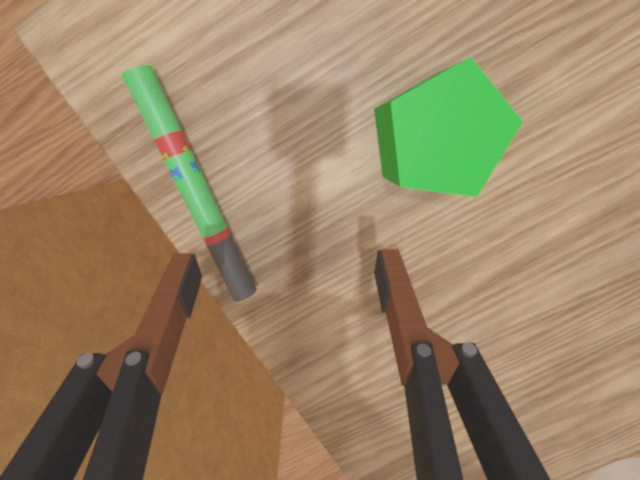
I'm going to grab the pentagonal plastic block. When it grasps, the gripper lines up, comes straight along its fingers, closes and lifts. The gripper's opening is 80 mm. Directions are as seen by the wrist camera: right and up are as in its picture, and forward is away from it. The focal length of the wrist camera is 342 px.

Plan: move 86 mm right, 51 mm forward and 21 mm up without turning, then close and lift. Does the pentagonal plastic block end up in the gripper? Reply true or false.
false

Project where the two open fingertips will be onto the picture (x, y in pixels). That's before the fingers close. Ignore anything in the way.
(372, 223) and (503, 221)

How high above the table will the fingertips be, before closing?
13 mm
